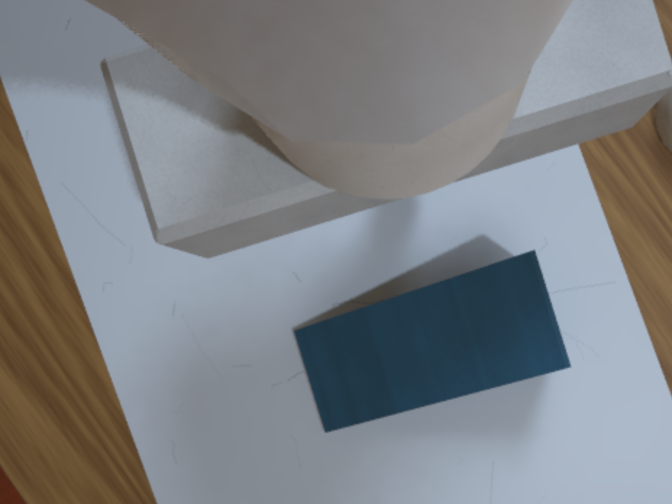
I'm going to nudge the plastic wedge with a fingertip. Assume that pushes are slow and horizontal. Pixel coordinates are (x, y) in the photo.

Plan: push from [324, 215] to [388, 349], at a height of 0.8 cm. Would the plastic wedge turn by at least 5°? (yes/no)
yes
